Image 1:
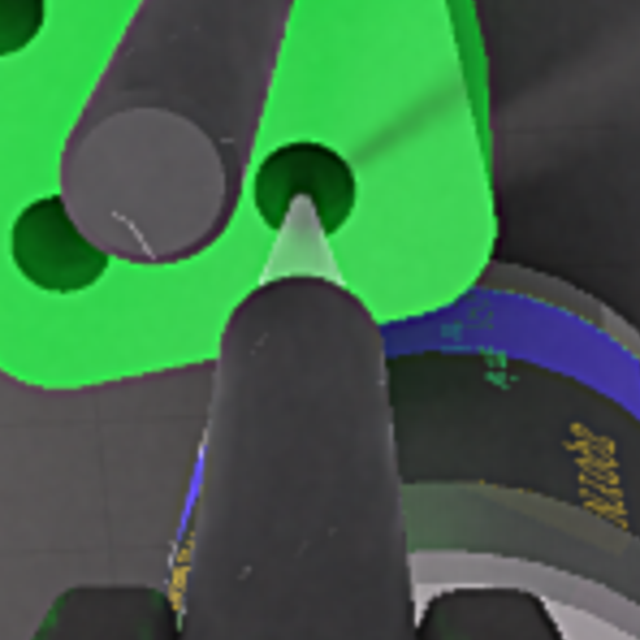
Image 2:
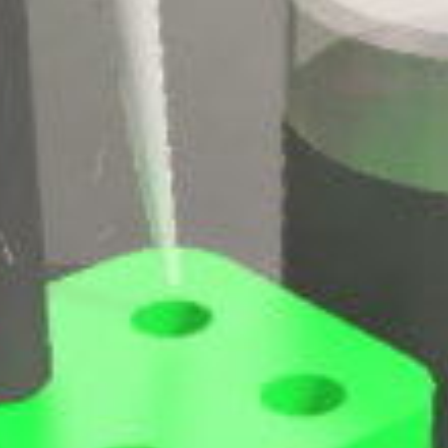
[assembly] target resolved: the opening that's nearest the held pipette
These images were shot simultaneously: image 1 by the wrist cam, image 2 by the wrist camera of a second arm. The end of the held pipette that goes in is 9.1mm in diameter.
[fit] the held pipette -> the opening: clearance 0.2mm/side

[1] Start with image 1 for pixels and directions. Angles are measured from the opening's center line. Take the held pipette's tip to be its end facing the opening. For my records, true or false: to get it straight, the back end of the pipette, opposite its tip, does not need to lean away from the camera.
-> False

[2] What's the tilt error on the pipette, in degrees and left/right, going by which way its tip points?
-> 2° left

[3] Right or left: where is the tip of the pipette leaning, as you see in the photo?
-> left

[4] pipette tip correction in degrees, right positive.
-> 2
